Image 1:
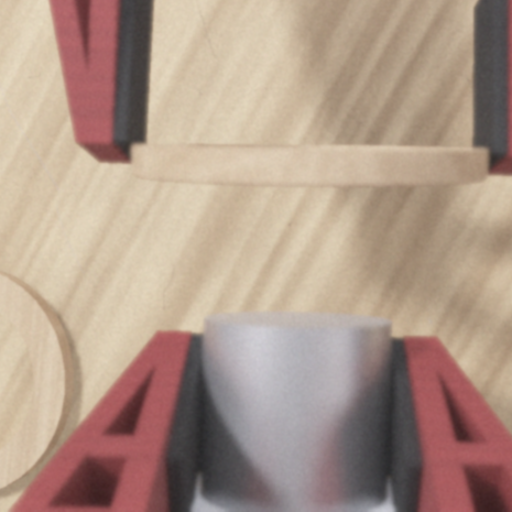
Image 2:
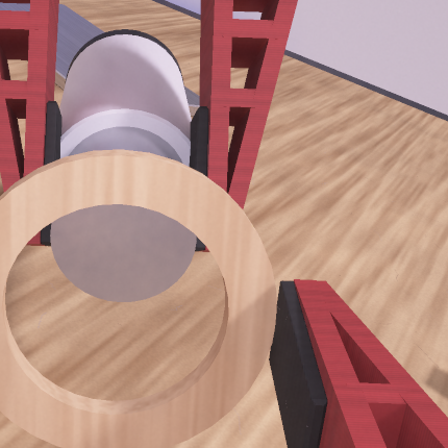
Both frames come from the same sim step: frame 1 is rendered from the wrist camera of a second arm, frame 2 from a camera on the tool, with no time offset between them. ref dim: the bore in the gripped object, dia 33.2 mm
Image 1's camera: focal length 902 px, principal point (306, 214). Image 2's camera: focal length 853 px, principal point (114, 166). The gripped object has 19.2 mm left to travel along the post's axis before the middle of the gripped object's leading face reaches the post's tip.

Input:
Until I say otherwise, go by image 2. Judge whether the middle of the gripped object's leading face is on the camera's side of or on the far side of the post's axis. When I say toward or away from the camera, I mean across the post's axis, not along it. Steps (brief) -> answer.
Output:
Image 2: leading end at (115, 301), post at (123, 238)
Image 1: leading end at (309, 176), post at (297, 319)
Let g be the gap along the axis, d the offset away from image 2's camera, and s the offset to the right in image 2
s ≈ -1.2 mm
In image 2 it looks 9.5 mm out along the axis: 0.44 g + 0.9 d + 0.01 s = 9.5
In image 1 it looks 19.2 mm out along the axis: 1.0 g + 0.08 d = 19.2
Solving: g = 19.1 mm, d = 1.2 mm
Answer: far side

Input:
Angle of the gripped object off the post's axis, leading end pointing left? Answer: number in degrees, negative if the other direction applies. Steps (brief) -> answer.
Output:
Leading end at (115, 301)
10 mm back along its center line: (115, 330)
If it were straight, that would be at (114, 338)
The difference has a component of 1.0 px right
At about 7.17 px/mm, that's 1.0 / 7.17 = 0.1 mm
Its rear end leans asin(0.1 / 10) = 1° that way, so its leading end points left
Answer: 1

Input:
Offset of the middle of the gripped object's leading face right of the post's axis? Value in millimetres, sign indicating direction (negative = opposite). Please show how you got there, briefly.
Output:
Leading end at (115, 301), post at (123, 238)
Gap along the axis ≈ 19.2 mm
Pushed straight on, it lands at (116, 244)
Its miss has a component of 6.8 px left
Scale that way ≈ 5.84 px/mm
Offset = 6.8 / 5.84 = 1.2 mm
Answer: -1.2

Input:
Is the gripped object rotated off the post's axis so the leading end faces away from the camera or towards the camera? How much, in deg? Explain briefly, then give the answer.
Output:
Leading end at (115, 301)
10 mm back along its center line: (115, 330)
If it were straight, that would be at (114, 338)
The difference has a component of 7.5 px towards the camera
At about 6.16 px/mm, that's 7.5 / 6.16 = 1.2 mm
Its rear end leans asin(1.2 / 10) = 7° that way, so its leading end points away from the camera
Answer: 7° away

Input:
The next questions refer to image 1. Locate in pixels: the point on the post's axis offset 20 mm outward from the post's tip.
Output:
(301, 169)

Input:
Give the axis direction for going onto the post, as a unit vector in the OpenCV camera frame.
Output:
[-0.02, 1.00, -0.03]

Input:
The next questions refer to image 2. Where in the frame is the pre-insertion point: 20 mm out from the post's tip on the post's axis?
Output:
(123, 297)

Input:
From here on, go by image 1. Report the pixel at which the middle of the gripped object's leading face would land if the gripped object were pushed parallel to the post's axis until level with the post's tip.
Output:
(306, 318)

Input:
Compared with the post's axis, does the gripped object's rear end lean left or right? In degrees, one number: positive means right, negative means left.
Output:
-1
